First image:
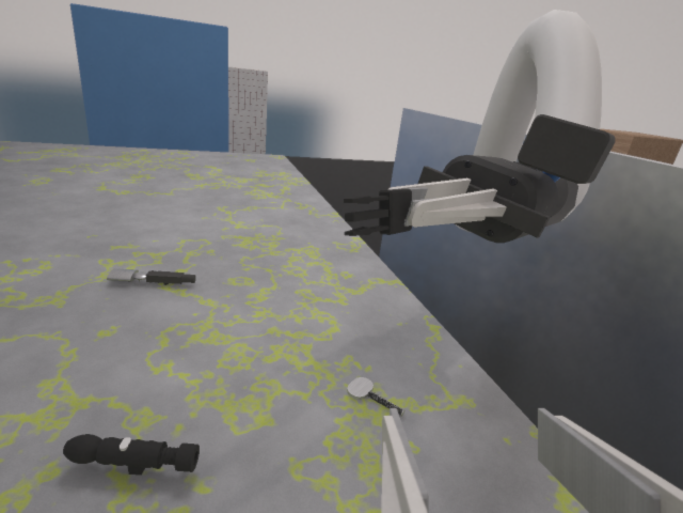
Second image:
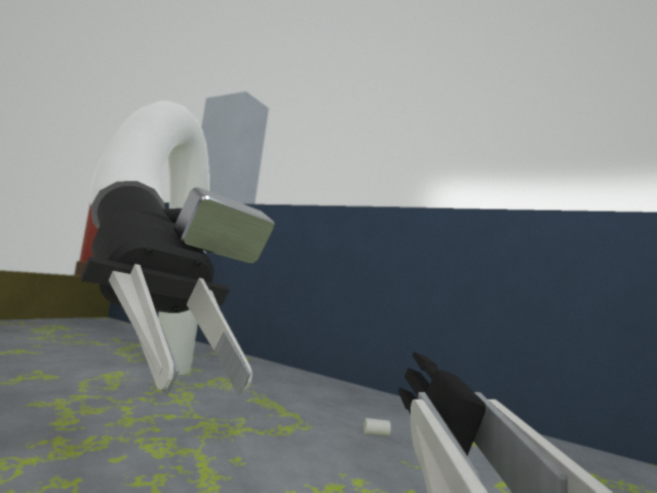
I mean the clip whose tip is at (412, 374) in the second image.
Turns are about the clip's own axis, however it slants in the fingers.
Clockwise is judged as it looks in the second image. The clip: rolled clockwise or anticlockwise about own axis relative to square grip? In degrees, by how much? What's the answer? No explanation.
clockwise, 21.9°
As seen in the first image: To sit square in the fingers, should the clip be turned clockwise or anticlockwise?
clockwise
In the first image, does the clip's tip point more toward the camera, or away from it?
toward
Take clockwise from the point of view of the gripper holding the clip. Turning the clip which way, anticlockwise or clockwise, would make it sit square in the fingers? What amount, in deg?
anticlockwise, 21.9°
